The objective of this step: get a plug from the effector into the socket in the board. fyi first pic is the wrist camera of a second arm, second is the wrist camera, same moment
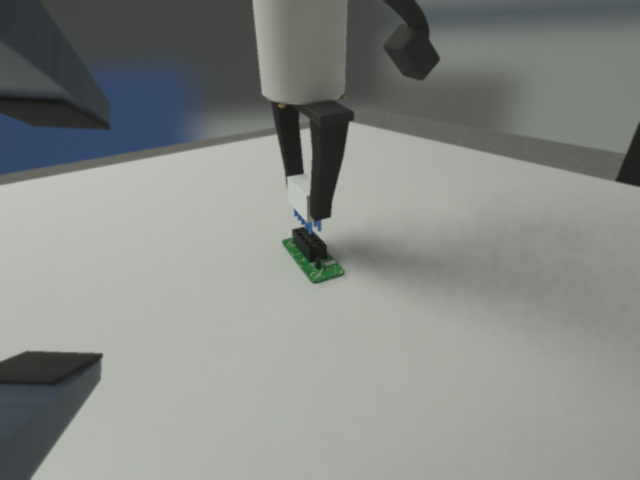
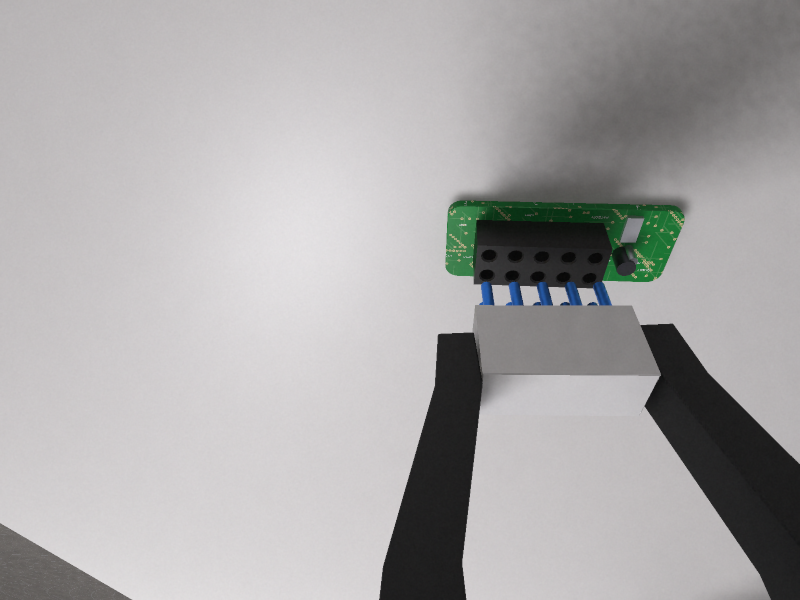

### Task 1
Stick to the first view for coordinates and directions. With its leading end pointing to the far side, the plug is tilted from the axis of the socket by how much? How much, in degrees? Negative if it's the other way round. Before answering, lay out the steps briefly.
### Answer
If it were straight, the plug would be seen about 63° from end-on
It's seen about 61° from end-on
Its tail end leans 63 - 61 = 2° to the near side, so its leading end points to the far side
Answer: +2
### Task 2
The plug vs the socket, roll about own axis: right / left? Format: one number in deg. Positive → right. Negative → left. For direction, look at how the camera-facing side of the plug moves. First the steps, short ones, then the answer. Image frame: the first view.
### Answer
Across its leading end, its midline runs from (301, 224) to (313, 221)
Matched to the socket, that would run from (301, 224) to (313, 221)
So it's rolled about 0°
Answer: 0
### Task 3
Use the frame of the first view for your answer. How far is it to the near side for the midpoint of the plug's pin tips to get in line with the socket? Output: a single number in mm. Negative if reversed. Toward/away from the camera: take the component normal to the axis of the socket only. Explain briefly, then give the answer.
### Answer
The first view: leading end at (307, 223), socket at (308, 236)
The second view: leading end at (539, 295), socket at (540, 267)
Let g be the gap along the axis, d the offset away from the first view's camera, and s the offset to the right in the first view
s ≈ -0.7 mm
In the first view it looks 11.8 mm out along the axis: 0.87 g + 0.49 d = 11.8
In the second view it looks 8.2 mm out along the axis: 0.66 g - 0.47 d - 0.59 s = 8.2
Solving: g = 12.8 mm, d = 1.4 mm
Answer: +1.4
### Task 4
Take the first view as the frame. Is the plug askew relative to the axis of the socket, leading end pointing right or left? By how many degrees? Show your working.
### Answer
Leading end at (307, 223)
30 mm back along its center line: (306, 190)
If it were straight, that would be at (305, 189)
The difference has a component of 0.9 px right
At about 1.24 px/mm, that's 0.9 / 1.24 = 0.7 mm
Its tail end leans asin(0.7 / 30) = 1° that way, so its leading end points left
Answer: Left, 1°
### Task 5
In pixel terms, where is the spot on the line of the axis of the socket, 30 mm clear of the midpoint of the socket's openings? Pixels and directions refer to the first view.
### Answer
(307, 204)
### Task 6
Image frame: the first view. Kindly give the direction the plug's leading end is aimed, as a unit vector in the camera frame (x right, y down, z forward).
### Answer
[0.00, 0.85, 0.53]
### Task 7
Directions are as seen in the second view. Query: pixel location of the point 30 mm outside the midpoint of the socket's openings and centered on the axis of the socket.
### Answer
(552, 339)
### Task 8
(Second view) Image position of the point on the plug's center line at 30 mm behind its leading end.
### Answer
(559, 377)
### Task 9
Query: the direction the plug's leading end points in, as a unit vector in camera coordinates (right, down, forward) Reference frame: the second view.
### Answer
[0.03, -0.69, 0.72]
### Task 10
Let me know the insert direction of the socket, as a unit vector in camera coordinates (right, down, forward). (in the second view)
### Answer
[0.08, -0.69, 0.72]
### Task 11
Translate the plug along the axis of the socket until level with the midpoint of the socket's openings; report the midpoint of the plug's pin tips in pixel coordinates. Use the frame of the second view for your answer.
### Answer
(535, 267)
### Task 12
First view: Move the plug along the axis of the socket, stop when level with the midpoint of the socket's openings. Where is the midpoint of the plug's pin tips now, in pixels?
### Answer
(307, 236)
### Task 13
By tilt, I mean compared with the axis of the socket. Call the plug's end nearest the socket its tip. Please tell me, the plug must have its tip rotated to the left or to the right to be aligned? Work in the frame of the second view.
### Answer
To the right.
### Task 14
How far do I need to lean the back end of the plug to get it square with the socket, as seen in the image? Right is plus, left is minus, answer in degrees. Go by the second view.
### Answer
-3°
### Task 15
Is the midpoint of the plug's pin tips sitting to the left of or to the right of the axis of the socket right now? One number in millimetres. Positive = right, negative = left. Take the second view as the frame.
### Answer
-1.4
